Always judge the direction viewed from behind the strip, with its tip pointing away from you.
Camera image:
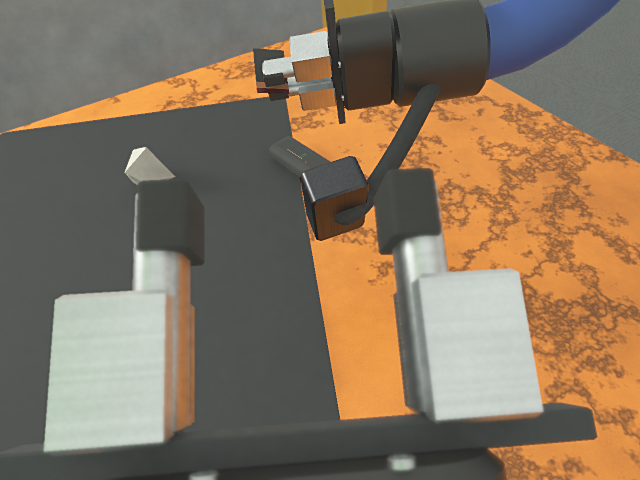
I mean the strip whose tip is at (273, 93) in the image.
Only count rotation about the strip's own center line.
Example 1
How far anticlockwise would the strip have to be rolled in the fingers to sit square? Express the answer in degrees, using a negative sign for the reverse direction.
-18
